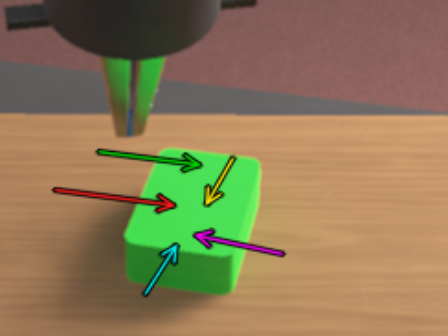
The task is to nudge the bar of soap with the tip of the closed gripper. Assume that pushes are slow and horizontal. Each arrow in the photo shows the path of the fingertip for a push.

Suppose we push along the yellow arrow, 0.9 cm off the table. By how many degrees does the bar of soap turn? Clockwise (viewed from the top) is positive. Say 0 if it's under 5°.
0
